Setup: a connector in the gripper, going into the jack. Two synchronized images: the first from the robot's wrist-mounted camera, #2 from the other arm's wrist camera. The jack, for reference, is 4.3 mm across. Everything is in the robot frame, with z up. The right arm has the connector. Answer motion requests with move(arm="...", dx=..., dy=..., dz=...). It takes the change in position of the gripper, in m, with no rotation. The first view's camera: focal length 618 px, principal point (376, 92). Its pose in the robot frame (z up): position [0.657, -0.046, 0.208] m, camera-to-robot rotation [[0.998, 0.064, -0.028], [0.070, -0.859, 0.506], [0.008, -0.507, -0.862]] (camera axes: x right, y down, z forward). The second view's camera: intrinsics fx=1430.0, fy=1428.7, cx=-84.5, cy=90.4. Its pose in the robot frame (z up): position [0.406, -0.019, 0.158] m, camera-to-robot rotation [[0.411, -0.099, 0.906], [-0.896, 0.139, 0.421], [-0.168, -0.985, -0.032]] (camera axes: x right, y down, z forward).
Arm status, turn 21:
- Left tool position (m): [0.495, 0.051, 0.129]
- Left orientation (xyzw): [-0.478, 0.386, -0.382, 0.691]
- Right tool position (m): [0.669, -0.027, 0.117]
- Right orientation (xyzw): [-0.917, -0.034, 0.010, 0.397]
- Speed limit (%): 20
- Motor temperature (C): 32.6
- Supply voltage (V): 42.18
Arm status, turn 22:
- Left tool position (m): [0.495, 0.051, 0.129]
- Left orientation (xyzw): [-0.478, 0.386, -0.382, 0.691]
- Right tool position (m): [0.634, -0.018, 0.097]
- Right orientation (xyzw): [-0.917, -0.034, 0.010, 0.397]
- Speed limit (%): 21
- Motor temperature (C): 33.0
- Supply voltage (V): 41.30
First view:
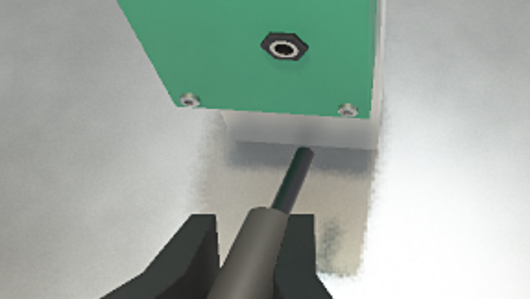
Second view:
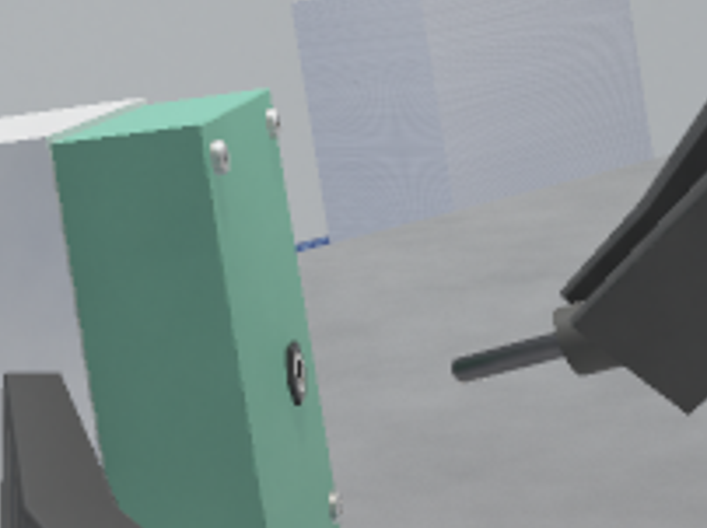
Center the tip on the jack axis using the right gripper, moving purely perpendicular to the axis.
move(arm="right", dx=-0.007, dy=0.000, dz=0.003)
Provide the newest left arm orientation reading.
[-0.478, 0.386, -0.382, 0.691]
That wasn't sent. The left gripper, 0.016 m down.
move(arm="left", dx=0.000, dy=0.000, dz=-0.016)
